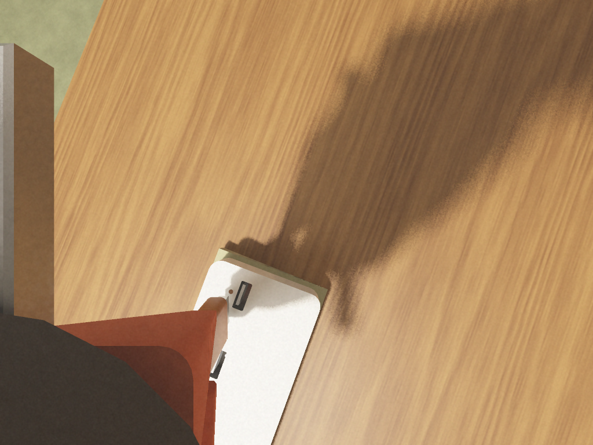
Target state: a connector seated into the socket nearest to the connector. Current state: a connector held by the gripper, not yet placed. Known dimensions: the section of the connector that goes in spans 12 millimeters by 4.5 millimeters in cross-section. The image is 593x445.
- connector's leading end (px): x=223, y=309
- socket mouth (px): x=242, y=295
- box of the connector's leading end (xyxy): [218, 295, 229, 322]
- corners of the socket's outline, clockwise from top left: x=241, y=280, x=252, y=284, x=242, y=311, x=231, y=307
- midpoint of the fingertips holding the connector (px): x=205, y=350
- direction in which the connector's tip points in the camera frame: [0.03, -0.09, 1.00]
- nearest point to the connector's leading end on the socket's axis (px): x=240, y=297
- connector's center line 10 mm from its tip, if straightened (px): x=218, y=314
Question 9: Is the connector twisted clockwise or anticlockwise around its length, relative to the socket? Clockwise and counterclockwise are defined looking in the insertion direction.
anticlockwise
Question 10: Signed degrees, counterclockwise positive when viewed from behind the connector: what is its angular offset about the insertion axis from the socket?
+20
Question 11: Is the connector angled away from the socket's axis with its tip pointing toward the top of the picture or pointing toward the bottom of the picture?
up
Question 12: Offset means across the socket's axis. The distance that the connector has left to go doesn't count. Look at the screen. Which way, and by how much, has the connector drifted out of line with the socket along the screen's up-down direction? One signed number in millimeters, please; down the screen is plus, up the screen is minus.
+4.9 mm
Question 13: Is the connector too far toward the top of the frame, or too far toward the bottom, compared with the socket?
Too far toward the bottom
